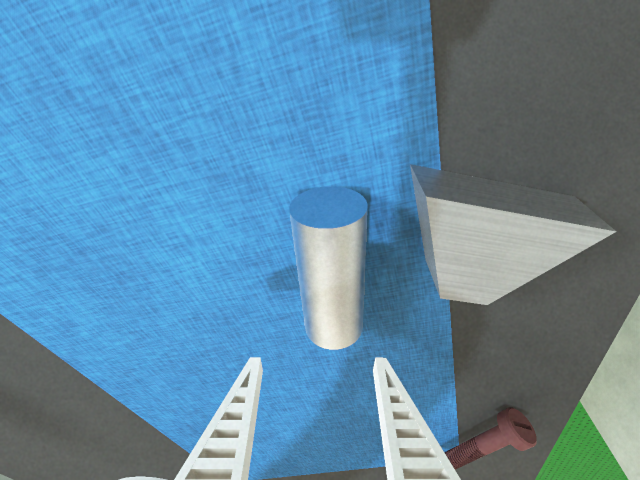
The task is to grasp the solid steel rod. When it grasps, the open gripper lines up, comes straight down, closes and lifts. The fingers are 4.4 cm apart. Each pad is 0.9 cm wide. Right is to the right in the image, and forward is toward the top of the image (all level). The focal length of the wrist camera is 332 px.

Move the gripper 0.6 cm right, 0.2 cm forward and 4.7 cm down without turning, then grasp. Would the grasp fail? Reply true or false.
false

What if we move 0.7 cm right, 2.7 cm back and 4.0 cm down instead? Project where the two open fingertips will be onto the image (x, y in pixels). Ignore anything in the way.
(290, 324) and (372, 324)

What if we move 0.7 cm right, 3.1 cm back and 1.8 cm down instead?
(287, 365) and (377, 365)
